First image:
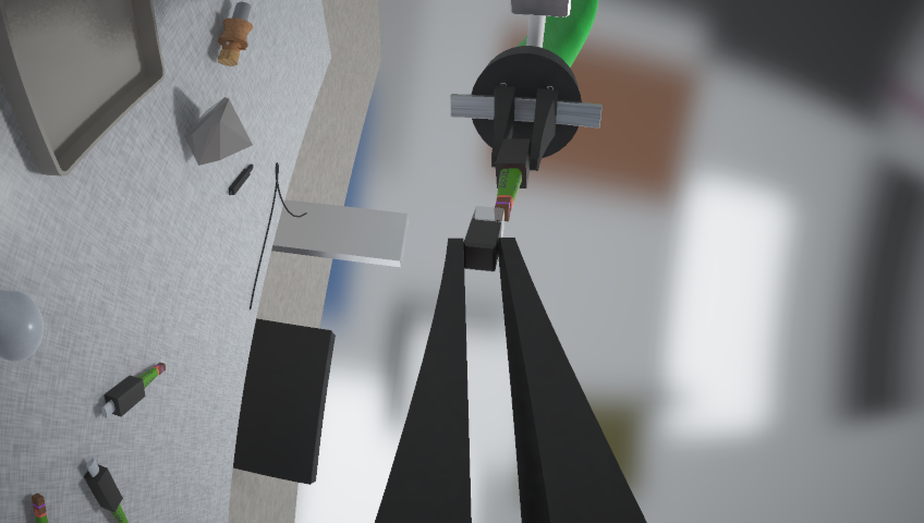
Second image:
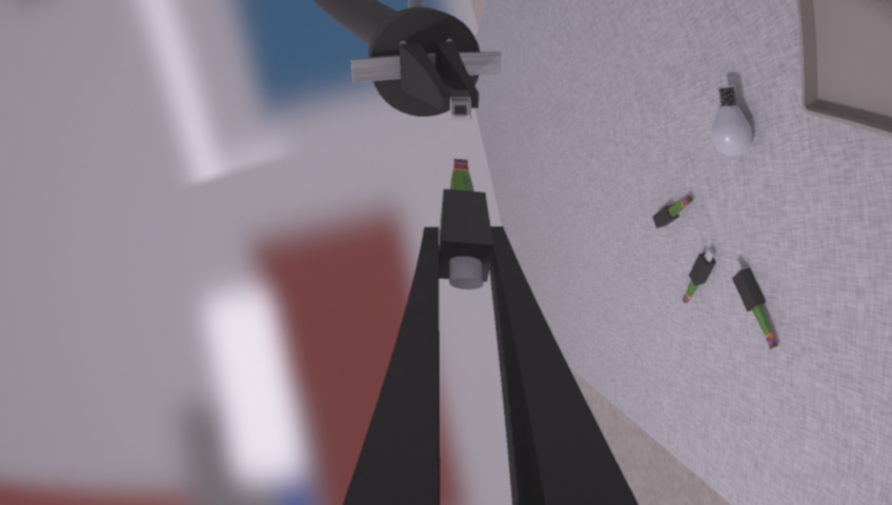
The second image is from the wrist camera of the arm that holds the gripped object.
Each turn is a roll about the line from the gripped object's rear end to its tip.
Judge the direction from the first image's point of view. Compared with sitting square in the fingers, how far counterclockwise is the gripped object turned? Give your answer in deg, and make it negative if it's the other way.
5

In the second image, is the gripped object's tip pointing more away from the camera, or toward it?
away
